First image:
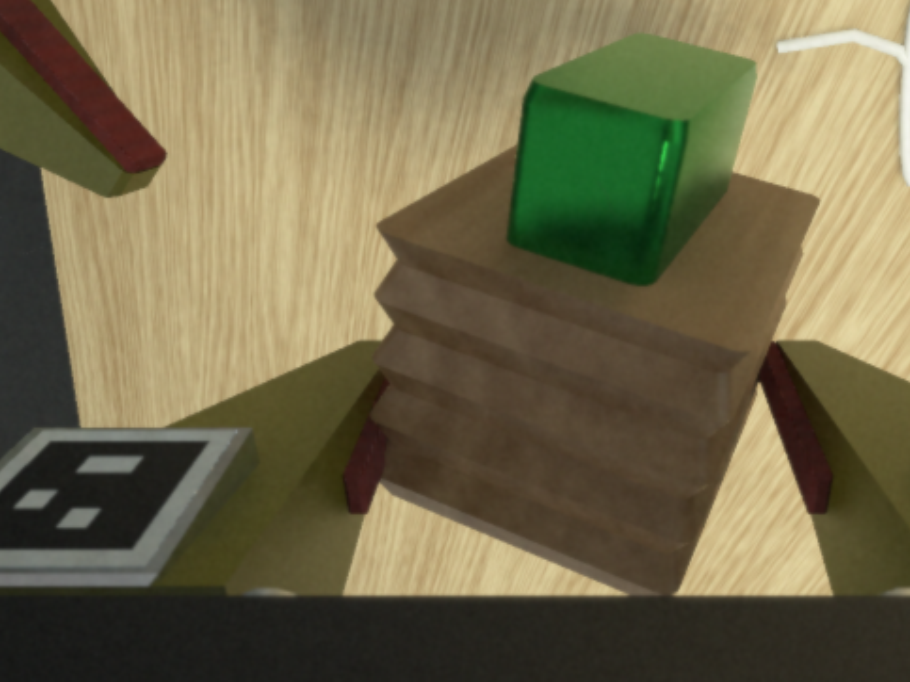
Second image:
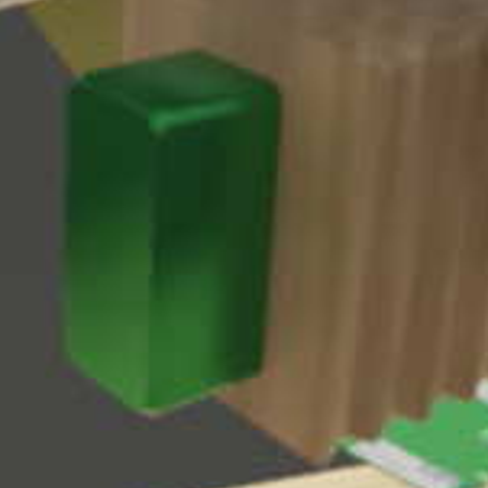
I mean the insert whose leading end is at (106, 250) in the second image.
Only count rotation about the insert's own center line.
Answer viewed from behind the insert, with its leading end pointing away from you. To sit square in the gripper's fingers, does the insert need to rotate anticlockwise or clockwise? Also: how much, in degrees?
Clockwise, 22 deg
